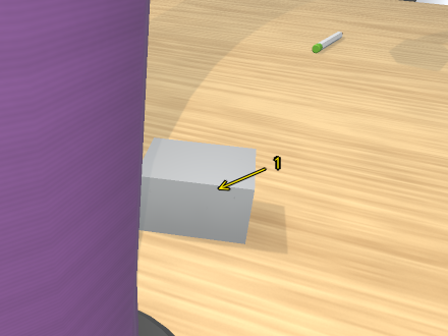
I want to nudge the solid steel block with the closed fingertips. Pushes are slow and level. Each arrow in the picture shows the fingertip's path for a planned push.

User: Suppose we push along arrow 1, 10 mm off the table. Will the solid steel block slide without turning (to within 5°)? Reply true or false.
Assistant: false
